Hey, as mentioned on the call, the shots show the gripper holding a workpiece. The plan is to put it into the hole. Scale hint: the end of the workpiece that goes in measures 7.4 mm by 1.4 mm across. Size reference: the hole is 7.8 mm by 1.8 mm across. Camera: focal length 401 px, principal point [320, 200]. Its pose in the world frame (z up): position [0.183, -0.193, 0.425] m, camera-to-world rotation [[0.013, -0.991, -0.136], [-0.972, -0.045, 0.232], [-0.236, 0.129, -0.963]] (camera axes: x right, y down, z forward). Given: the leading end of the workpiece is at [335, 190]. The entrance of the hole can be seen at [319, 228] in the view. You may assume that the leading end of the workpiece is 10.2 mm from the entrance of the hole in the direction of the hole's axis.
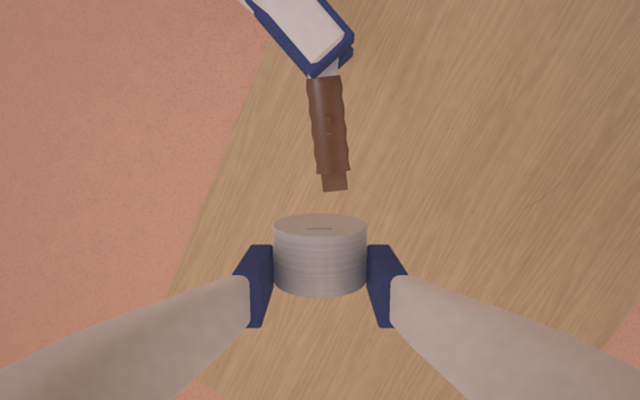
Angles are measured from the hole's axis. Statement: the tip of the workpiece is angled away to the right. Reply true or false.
true
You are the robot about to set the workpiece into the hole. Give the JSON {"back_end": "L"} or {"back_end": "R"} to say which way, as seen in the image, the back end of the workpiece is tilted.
{"back_end": "L"}
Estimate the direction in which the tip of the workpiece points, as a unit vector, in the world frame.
[-0.98, -0.09, -0.16]
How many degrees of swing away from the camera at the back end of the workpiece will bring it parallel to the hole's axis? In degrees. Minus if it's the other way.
5
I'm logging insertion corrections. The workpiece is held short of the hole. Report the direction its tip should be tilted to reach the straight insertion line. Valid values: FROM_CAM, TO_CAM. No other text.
TO_CAM
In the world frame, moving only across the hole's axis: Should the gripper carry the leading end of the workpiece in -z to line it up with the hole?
no
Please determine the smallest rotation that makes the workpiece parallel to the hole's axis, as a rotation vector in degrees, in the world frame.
[0, 6, -5]
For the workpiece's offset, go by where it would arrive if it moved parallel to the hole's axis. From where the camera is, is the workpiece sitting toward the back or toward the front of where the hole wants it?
back
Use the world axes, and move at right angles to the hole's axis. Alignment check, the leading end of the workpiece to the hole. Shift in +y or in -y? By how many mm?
+y, 3.5 mm
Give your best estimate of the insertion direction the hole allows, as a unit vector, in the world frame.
[-1.00, 0.00, -0.05]
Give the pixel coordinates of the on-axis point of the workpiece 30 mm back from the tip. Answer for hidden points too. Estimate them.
[324, 85]
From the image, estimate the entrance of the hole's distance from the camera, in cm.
11.6 cm
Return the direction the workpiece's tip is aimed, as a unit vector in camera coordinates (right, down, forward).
[0.12, 0.96, 0.26]
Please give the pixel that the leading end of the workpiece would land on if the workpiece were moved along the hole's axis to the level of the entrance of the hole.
[335, 224]
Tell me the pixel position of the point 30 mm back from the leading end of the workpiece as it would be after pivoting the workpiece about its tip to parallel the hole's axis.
[336, 85]
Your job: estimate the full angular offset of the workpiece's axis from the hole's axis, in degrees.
8°
